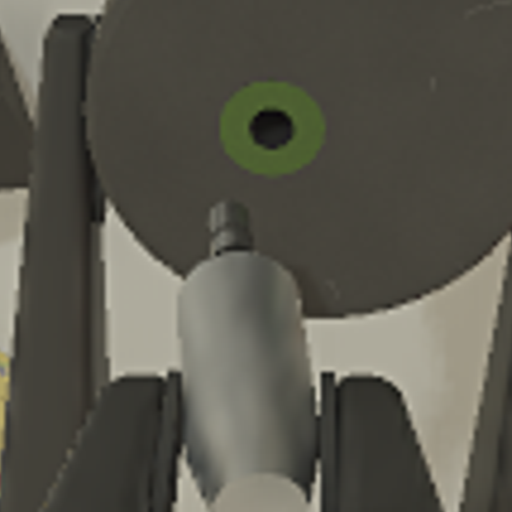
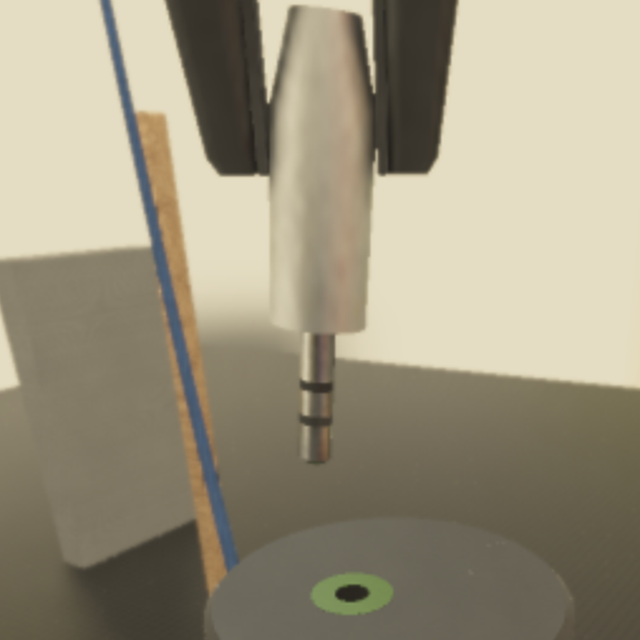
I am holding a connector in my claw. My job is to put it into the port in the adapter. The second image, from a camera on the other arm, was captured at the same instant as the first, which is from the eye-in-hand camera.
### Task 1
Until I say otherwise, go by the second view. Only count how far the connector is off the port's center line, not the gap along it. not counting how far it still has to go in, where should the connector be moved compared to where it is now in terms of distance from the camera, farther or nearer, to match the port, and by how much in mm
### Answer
nearer, 0.8 mm
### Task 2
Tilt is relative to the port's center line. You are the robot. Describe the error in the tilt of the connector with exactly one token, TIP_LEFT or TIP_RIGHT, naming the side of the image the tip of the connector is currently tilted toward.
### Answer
TIP_LEFT
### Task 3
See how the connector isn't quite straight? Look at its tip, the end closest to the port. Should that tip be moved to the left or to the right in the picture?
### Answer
Right
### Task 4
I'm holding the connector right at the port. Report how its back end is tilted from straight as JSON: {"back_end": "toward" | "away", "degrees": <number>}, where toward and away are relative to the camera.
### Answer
{"back_end": "away", "degrees": 2}
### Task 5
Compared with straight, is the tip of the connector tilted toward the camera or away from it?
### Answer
The tip is tilted 2° toward the camera.
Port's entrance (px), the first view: [271, 128]
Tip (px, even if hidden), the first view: [229, 216]
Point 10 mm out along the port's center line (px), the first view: [269, 183]
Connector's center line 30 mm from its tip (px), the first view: [251, 430]
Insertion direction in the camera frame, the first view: [0.01, -0.59, 0.81]
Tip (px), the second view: [315, 460]
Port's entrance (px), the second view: [352, 593]
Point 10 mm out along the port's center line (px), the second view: [347, 516]
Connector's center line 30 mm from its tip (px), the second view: [322, 133]
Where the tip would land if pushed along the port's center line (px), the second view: [325, 591]
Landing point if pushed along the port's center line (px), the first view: [237, 123]
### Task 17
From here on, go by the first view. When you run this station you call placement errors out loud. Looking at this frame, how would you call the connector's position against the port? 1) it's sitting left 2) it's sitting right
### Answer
1
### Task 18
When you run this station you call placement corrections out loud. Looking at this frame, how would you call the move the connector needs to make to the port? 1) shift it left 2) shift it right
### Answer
2
